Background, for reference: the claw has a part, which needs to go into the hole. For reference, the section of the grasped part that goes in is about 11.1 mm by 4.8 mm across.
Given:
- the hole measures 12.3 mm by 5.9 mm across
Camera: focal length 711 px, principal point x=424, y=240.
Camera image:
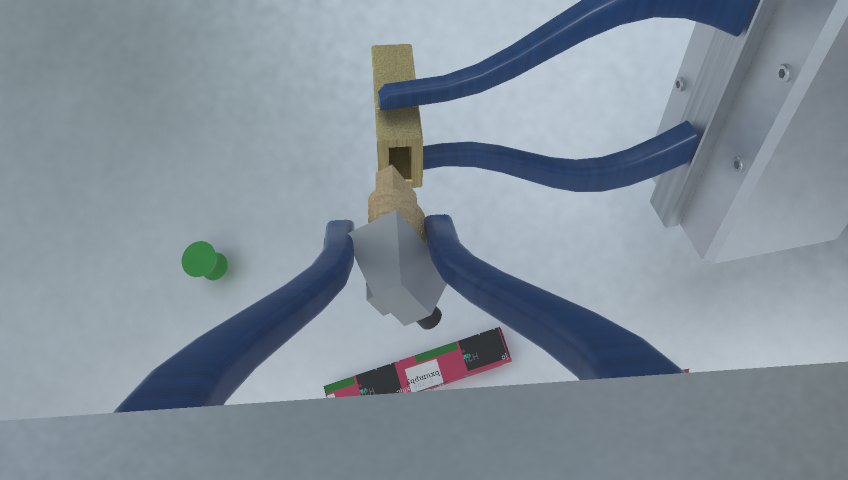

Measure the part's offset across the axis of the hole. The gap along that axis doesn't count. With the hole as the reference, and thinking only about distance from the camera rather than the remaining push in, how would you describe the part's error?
Closer to the camera than the target

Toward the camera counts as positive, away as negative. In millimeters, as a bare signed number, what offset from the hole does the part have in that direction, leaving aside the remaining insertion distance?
9.3

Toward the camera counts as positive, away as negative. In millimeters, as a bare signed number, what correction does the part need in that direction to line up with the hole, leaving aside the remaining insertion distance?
-9.3

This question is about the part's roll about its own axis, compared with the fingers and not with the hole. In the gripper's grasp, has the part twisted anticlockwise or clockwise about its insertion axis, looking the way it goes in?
Anticlockwise

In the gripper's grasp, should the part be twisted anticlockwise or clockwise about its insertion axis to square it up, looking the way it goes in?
Clockwise

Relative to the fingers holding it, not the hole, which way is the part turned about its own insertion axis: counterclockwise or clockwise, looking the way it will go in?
Counterclockwise

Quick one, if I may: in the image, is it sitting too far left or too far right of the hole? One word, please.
left

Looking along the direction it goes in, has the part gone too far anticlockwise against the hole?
Yes

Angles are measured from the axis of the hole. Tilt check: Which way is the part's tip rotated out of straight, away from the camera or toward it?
The tip is rotated 6° away from the camera.

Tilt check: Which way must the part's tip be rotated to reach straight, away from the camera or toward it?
The tip must be rotated 6° toward the camera.
